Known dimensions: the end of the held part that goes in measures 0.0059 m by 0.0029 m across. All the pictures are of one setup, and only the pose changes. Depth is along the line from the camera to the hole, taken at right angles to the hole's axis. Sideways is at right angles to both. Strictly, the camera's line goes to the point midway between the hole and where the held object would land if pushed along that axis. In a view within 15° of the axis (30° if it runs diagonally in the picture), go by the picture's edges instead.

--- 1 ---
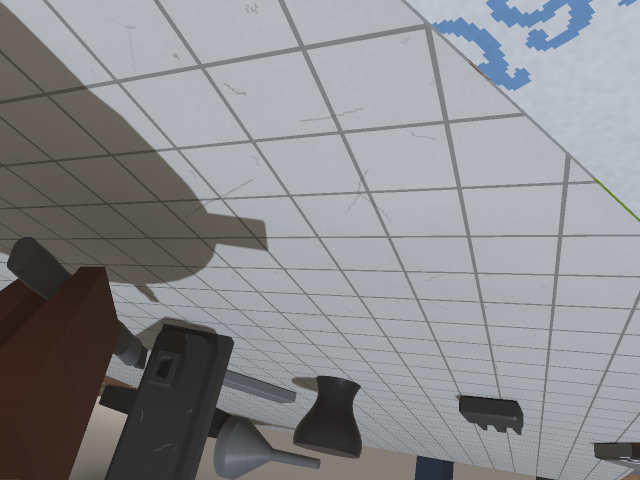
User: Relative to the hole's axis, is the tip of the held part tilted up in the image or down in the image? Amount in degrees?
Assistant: down, 4°
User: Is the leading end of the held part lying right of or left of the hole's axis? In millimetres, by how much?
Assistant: left, 0.3 mm
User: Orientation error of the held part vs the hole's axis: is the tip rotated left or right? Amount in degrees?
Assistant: right, 2°
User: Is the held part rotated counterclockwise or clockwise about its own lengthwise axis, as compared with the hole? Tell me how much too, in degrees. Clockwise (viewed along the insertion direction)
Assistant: counterclockwise, 11°
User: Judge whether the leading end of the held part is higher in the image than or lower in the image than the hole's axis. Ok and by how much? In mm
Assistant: lower, 2.6 mm
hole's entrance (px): (164, 366)
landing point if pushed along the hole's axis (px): (161, 374)

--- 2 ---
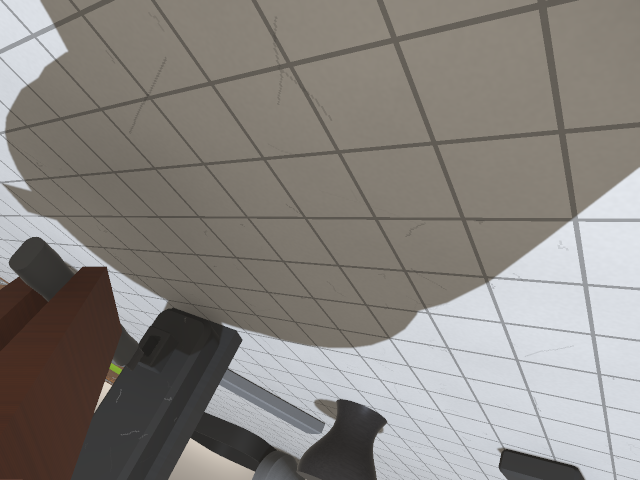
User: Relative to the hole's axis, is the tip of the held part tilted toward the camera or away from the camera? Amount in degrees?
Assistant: away, 9°
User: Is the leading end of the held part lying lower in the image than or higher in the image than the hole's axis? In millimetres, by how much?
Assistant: lower, 5.8 mm
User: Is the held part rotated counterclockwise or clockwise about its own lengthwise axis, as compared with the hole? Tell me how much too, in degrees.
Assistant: 0°
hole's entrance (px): (150, 344)
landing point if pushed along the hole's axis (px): (137, 362)

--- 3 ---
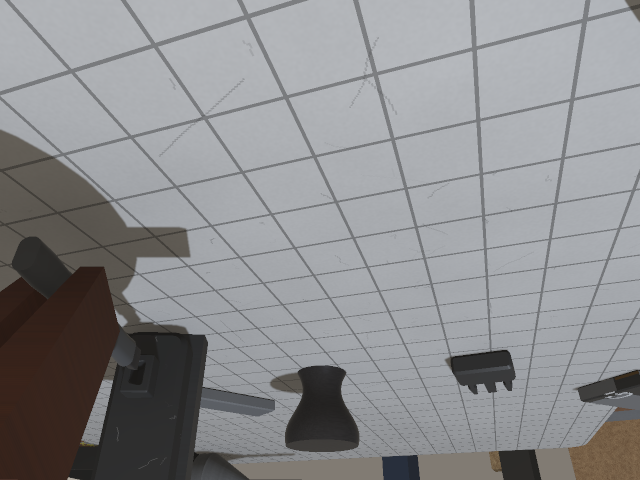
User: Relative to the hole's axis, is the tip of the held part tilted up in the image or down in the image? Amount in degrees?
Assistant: 0°
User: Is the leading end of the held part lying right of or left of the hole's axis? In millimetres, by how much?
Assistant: left, 1.0 mm
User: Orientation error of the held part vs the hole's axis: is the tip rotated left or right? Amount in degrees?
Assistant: right, 2°
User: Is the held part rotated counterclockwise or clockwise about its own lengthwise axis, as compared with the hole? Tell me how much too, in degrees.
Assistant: clockwise, 1°
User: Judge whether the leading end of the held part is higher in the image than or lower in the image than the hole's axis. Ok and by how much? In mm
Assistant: higher, 3.1 mm
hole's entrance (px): (136, 372)
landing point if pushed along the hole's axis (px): (135, 361)

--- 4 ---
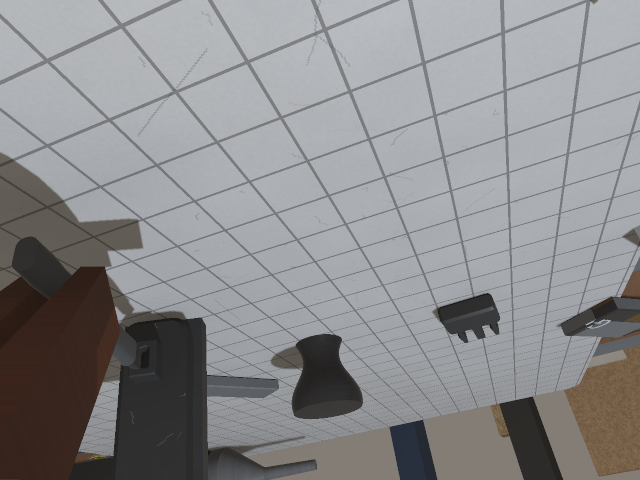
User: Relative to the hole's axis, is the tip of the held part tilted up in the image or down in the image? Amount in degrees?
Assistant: 0°
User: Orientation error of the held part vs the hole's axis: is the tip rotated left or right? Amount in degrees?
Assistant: 0°
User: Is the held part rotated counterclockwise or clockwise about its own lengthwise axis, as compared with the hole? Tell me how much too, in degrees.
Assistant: 0°
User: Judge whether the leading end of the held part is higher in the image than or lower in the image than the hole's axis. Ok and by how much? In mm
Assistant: lower, 2.4 mm
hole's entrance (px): (142, 357)
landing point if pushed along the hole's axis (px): (141, 365)

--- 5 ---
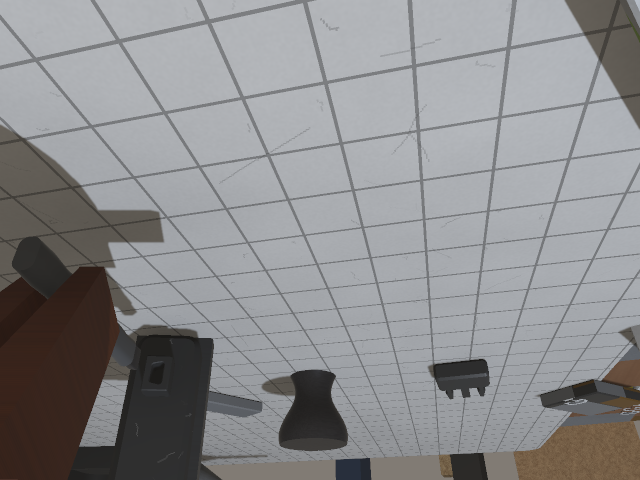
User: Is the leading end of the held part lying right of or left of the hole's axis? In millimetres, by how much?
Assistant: left, 3.7 mm
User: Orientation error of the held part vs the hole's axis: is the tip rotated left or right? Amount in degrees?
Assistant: right, 7°
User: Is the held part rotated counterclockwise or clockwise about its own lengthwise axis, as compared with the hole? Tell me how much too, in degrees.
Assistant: 0°
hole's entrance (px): (156, 372)
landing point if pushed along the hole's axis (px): (141, 372)
